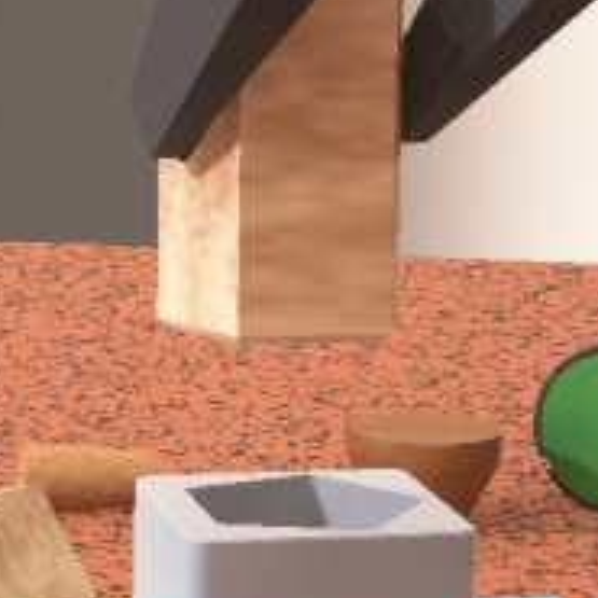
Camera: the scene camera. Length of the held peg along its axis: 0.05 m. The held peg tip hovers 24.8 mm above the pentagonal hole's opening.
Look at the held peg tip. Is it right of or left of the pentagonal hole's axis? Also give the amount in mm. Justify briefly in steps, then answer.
Bottom at [287, 330], pentagonal hole at [302, 502]
Gap along the axis ≈ 24.8 mm
Pushed straight in, it lands at [282, 512]
Its miss has a component of 19.6 px left
Scale that way ≈ 7.4 px/mm
Offset = 19.6 / 7.4 = 2.6 mm
=> Left, 2.6 mm

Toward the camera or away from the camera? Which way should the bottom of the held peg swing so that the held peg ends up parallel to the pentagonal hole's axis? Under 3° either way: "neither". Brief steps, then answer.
If it were straight, the held peg would be seen about 79° from end-on
It's seen about 83° from end-on
Its back end leans 83 - 79 = 4° away from the camera, so its bottom points toward the camera
=> Away

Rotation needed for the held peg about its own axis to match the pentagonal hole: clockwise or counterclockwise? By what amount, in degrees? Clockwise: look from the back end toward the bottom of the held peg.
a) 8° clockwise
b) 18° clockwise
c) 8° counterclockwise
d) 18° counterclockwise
b

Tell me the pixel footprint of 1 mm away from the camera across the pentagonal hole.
1.7

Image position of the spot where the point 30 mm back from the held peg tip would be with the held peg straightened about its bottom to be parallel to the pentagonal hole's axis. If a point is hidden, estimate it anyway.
[294, 104]

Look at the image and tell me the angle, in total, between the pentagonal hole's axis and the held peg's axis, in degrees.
3°
